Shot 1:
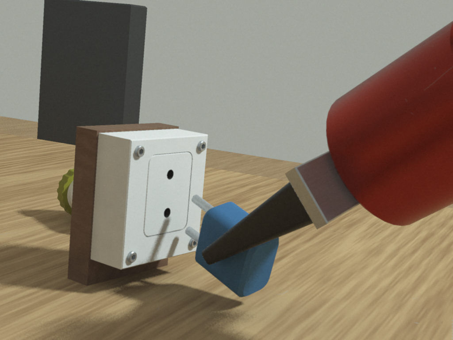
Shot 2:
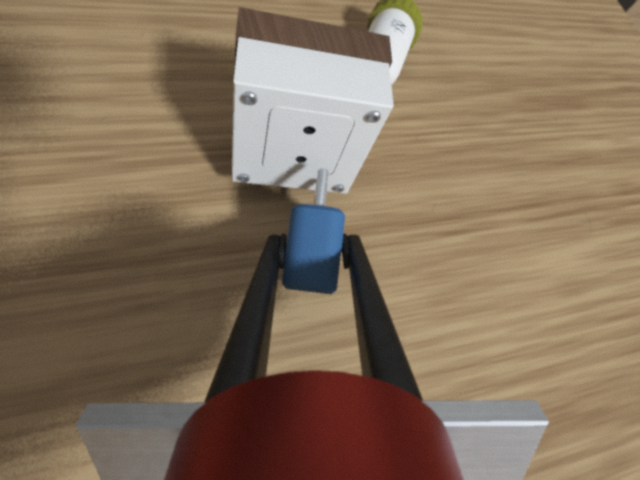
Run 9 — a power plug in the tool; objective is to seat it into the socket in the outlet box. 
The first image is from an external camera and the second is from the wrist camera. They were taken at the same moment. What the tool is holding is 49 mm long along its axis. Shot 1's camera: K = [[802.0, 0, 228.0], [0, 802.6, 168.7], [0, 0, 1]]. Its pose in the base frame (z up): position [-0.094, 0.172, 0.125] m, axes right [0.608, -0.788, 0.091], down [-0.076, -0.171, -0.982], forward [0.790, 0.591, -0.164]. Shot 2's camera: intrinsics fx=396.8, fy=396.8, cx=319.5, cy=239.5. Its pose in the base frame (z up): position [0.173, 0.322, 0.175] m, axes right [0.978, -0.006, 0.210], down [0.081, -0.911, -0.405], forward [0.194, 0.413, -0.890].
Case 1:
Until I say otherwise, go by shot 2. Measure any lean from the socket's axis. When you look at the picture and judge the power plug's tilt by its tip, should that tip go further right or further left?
The tip should go further left.
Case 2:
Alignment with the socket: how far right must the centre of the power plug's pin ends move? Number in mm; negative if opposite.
-7.6
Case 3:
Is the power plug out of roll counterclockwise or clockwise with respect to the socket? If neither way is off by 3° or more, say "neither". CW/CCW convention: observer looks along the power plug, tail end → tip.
counterclockwise
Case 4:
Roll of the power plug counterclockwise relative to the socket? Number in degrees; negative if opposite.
11
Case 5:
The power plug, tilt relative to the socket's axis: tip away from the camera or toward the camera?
toward
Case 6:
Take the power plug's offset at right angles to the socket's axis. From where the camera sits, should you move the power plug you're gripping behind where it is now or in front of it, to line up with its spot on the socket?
In front
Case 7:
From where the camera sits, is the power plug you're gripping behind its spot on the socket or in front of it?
Behind
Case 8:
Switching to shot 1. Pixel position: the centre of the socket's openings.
(168, 193)
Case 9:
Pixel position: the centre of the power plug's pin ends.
(190, 213)
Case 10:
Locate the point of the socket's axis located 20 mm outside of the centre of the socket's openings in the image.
(200, 201)
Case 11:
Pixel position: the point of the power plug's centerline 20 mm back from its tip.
(218, 235)
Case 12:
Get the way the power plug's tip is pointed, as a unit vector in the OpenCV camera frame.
[-0.68, -0.48, 0.55]
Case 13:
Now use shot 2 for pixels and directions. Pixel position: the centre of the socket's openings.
(305, 145)
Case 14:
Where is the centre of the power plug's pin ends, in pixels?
(323, 176)
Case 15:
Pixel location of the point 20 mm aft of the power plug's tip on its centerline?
(317, 222)
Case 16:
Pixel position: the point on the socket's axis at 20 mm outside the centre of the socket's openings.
(304, 187)
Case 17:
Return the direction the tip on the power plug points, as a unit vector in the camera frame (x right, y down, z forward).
[0.12, -0.99, 0.12]
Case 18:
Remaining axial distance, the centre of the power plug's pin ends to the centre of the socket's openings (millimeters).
7.0 mm
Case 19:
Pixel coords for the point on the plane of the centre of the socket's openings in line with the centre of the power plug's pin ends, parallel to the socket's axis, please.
(323, 162)
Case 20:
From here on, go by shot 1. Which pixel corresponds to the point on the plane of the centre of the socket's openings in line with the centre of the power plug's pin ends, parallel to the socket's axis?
(180, 211)
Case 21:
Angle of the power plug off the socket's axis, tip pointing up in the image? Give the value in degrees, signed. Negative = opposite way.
19
